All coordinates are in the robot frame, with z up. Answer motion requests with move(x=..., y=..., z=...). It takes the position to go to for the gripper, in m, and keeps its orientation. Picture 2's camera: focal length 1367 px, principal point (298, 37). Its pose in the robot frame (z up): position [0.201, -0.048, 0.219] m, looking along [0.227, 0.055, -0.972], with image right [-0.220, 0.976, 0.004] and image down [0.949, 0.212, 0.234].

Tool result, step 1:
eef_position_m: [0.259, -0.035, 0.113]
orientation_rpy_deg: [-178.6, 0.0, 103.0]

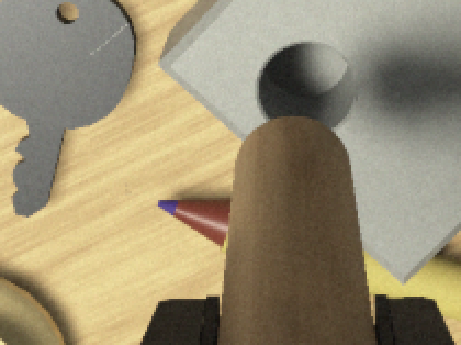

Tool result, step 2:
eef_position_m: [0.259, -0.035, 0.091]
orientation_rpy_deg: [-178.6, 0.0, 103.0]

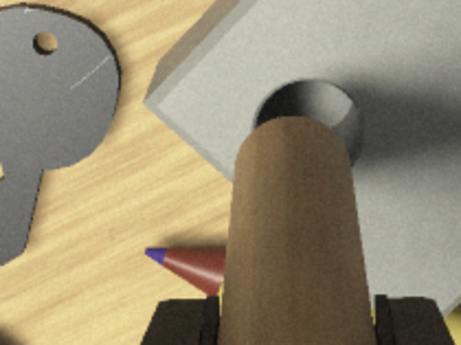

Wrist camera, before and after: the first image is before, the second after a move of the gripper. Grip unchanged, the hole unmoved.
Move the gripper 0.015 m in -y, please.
move(x=0.259, y=-0.050, z=0.091)
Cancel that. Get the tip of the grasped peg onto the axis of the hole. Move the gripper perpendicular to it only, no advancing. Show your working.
Now at [0.259, -0.035, 0.091]
Move by [0.000, 0.002, 0.000]
x: 0.259 + 0.000 = 0.259
y: -0.035 + 0.002 = -0.033
z: 0.091 + 0.000 = 0.091
Answer: move(x=0.259, y=-0.033, z=0.091)
